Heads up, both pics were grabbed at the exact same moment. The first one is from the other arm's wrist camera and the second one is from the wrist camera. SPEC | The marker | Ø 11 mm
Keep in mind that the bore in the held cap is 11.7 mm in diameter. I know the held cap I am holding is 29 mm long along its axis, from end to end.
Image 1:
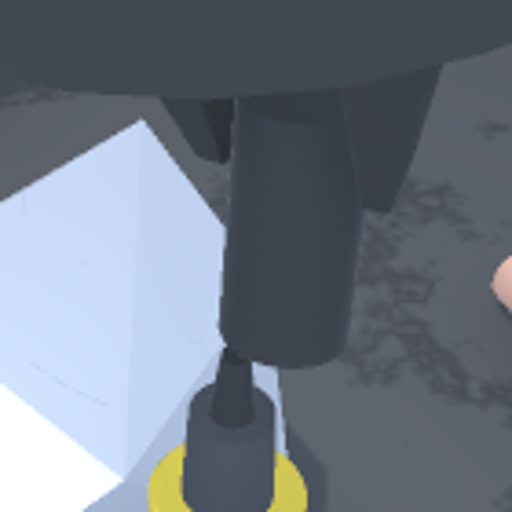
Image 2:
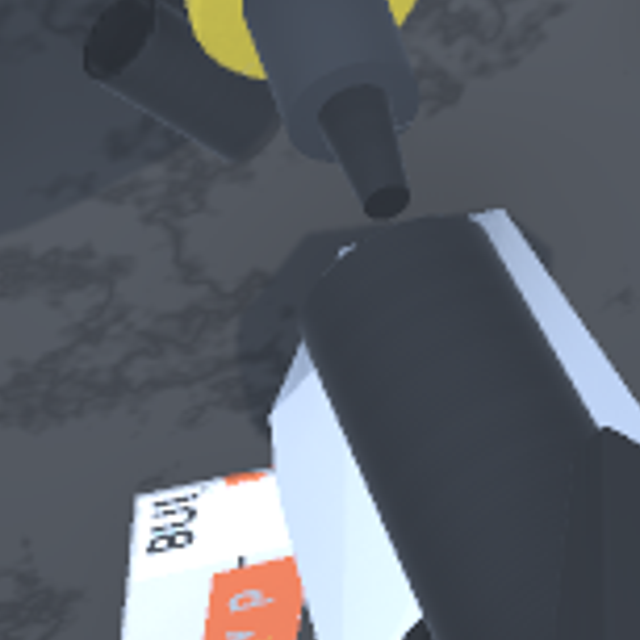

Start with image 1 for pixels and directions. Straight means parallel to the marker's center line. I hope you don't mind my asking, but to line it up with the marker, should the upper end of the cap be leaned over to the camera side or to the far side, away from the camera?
Camera side
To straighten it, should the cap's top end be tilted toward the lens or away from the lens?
Toward the lens, 7 degrees.
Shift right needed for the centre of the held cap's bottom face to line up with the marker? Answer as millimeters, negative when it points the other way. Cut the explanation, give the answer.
-4.9
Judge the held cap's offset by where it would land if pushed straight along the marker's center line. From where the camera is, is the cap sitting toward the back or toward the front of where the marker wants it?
back
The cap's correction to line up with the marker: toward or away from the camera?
Toward
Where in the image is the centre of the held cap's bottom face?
(283, 331)
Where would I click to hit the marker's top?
(236, 354)
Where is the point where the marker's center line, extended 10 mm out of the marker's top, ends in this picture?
(240, 284)
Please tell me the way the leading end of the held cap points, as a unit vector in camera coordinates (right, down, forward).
[-0.02, 0.87, 0.50]
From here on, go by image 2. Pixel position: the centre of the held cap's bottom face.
(396, 285)
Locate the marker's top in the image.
(387, 202)
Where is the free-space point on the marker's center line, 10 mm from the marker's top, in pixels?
(431, 321)
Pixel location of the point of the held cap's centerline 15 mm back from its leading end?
(491, 475)
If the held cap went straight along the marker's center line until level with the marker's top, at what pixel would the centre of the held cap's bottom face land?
(384, 252)
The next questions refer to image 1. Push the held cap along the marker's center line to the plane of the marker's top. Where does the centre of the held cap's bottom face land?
(282, 351)
